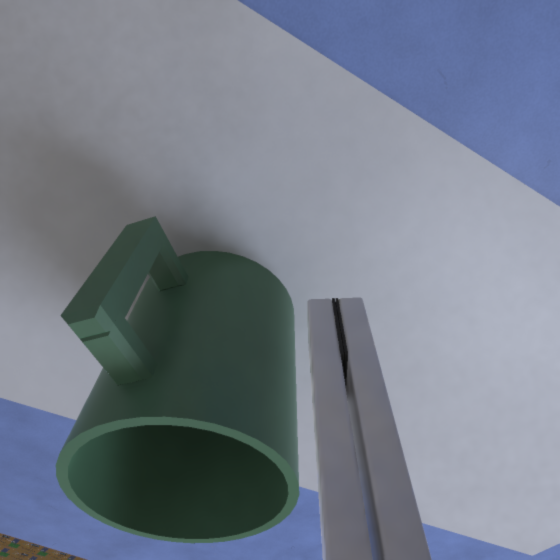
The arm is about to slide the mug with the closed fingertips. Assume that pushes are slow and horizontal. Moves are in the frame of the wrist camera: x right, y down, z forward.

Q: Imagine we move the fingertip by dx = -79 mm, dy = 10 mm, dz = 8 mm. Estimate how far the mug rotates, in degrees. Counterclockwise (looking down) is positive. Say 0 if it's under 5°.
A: 31
